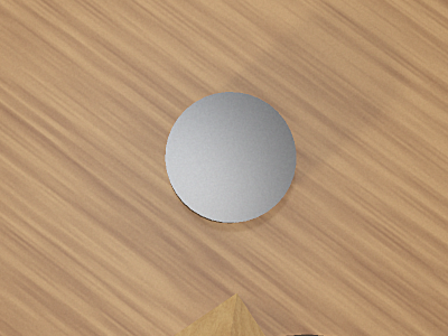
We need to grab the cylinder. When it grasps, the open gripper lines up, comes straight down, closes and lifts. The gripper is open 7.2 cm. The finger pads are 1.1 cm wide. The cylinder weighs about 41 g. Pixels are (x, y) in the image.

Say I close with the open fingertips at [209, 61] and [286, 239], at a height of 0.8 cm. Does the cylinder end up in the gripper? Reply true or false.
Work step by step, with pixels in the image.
Way in: clear.
The fingers overlap it by 2.0 cm from their tips.
Width at the pads: 4.4 cm
Once gripped, the pads press on it about 5° from head-on.
Weight: about 41 g
Center of mass: [229, 159], 0.8 cm horizontally from the middle of where it's gripped
The pads can hold that.
Answer: true
